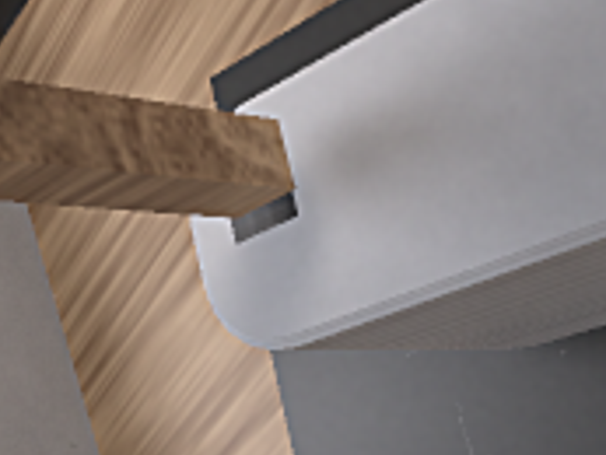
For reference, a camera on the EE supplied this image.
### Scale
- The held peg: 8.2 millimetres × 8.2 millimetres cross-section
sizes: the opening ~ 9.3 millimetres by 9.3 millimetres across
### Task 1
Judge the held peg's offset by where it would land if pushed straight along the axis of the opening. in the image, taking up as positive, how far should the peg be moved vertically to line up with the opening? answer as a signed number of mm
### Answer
-2.6 mm
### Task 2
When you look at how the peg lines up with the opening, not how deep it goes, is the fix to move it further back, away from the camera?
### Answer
Yes
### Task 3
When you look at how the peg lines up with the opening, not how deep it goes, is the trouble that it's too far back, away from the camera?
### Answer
No
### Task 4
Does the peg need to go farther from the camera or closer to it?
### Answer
Farther from the camera, by 5.1 mm.
